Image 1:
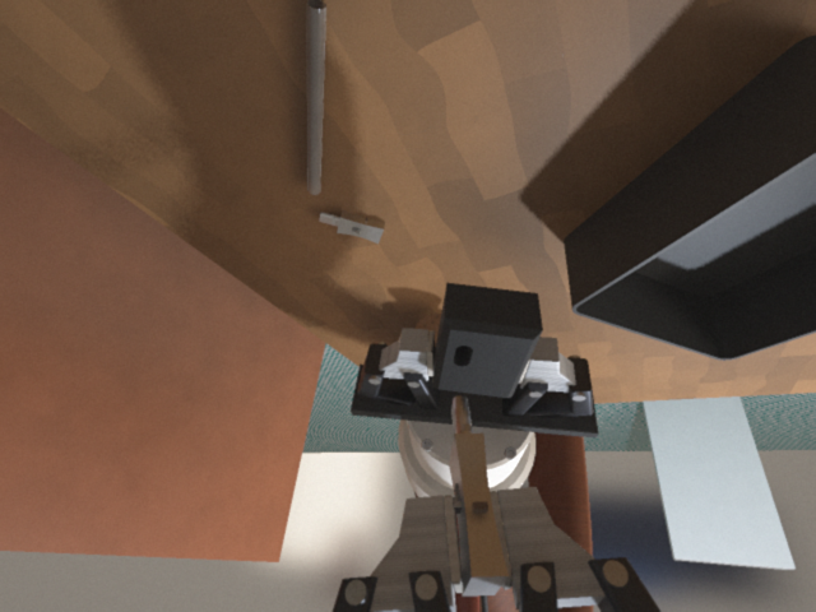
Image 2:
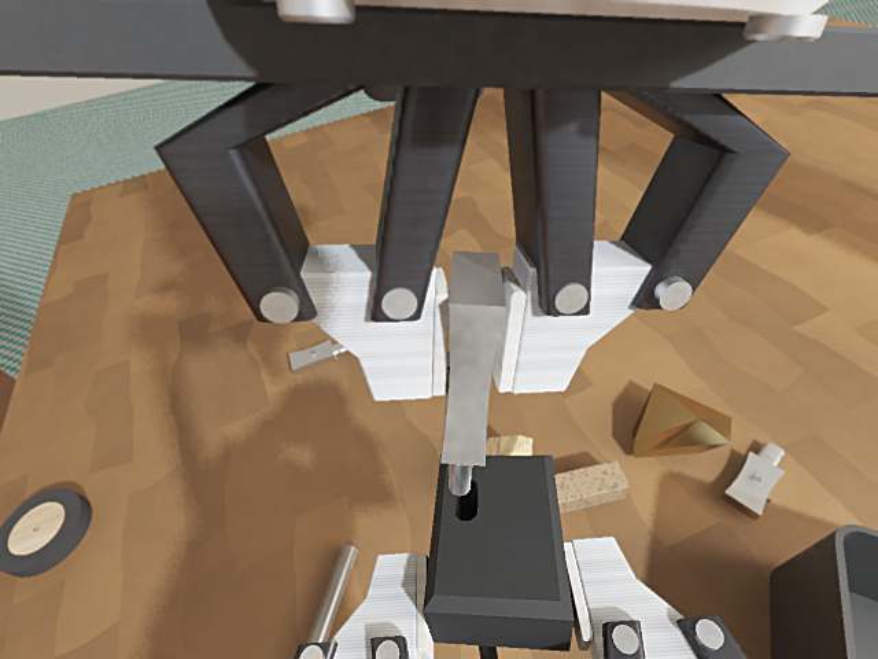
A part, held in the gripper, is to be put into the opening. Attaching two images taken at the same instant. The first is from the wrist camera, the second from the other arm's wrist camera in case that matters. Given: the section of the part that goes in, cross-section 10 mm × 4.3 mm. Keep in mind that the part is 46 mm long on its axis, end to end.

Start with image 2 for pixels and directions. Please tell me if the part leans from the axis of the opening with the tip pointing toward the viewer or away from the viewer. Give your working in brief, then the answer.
Tip at (459, 476)
30 mm back along its center line: (469, 359)
If it were straight, that would be at (443, 364)
The difference has a component of 3.5 px away from the viewer
At about 3.84 px/mm, that's 3.5 / 3.84 = 0.9 mm
Its tail end leans asin(0.9 / 30) = 2° that way, so its tip points toward the viewer
Final answer: toward

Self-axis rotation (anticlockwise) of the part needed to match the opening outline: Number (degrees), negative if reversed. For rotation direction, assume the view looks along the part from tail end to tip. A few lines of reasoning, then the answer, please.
Across its tip, its midline runs from (449, 475) to (469, 476)
Matched to the opening, that would run from (449, 475) to (469, 477)
So it's rolled about 2° anticlockwise
Final answer: -2

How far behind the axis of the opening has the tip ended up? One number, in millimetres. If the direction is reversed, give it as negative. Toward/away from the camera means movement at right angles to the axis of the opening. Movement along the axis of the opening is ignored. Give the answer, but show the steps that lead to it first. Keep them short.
Image 2: tip at (459, 476), opening at (466, 499)
Image 1: tip at (459, 404), opening at (462, 356)
Let g be the gap along the axis, d the offset away from image 2's camera, and s the offset to the right in image 2
s ≈ -0.8 mm
In image 2 it looks 4.5 mm out along the axis: 0.55 g + 0.83 d + 0.01 s = 4.5
In image 1 it looks 14.2 mm out along the axis: 0.81 g - 0.59 d - 0.02 s = 14.2
Solving: g = 14.5 mm, d = -4.2 mm
Final answer: -4.2

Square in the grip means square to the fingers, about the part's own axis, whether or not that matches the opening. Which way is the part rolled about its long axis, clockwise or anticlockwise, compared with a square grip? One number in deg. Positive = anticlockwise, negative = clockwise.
-10

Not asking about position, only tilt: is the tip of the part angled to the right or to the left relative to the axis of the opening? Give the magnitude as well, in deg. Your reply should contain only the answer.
left, 9°

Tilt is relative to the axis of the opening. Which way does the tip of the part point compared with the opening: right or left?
Left
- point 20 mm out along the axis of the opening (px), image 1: (461, 414)
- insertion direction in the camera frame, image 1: [0.11, -0.73, 0.67]
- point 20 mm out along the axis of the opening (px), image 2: (458, 441)
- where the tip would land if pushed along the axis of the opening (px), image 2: (465, 516)
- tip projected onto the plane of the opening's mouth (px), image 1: (460, 363)
